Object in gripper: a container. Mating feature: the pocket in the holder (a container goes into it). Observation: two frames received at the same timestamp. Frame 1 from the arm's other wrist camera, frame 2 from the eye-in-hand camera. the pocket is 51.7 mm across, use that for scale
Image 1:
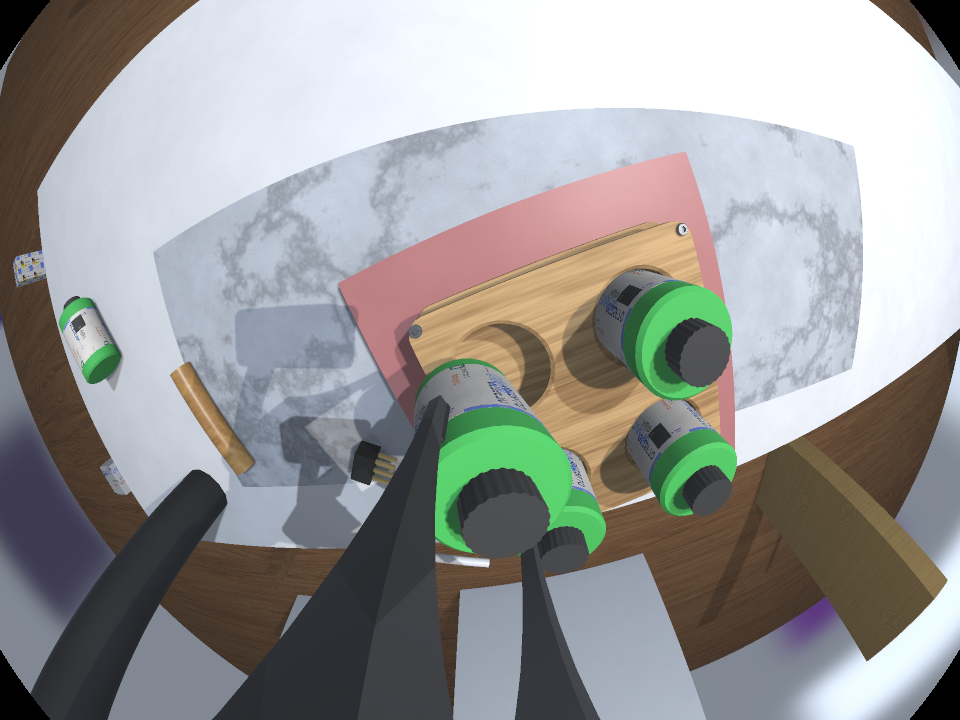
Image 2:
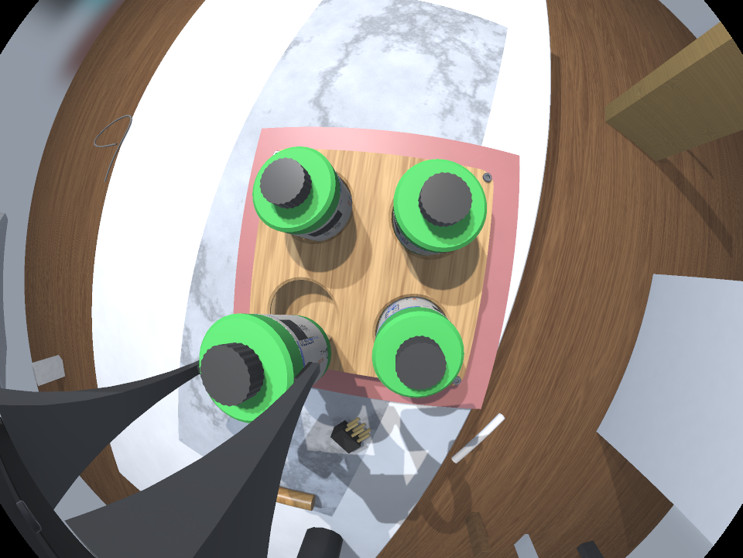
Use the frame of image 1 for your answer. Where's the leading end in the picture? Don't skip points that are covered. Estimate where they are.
(464, 405)
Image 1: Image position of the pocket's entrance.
(501, 373)
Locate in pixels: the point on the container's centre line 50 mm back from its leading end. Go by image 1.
(482, 458)
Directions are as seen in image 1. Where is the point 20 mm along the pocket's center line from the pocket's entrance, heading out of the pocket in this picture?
(503, 390)
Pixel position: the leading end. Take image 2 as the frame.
(297, 350)
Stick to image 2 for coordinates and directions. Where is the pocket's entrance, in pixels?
(301, 316)
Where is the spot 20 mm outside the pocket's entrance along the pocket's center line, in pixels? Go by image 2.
(291, 322)
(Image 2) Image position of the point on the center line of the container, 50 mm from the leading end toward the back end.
(264, 362)
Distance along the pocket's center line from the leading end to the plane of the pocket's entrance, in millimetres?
14 mm
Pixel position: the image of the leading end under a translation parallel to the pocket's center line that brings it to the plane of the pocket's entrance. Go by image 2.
(303, 344)
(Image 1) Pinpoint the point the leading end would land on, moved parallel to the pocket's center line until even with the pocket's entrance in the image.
(466, 393)
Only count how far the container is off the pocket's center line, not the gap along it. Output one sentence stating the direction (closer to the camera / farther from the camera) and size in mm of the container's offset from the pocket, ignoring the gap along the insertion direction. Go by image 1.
The container is 11 mm farther from the camera.
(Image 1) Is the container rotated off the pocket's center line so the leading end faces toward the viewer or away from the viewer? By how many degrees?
Away, 4.9°
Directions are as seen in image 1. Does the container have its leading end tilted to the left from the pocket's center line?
Yes
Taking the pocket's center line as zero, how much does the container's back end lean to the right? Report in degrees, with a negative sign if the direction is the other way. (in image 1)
+10.1
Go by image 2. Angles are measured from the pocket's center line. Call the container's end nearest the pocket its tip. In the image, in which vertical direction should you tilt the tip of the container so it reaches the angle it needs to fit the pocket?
Up
